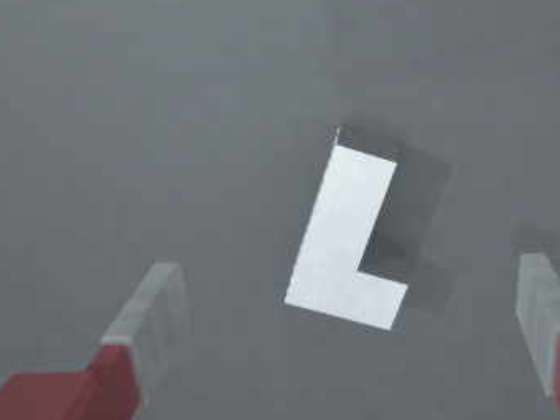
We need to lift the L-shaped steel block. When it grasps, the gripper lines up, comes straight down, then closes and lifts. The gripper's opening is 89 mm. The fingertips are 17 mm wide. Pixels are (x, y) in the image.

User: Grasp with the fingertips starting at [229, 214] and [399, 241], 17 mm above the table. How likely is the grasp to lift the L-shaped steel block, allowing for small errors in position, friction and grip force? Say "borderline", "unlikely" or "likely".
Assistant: likely
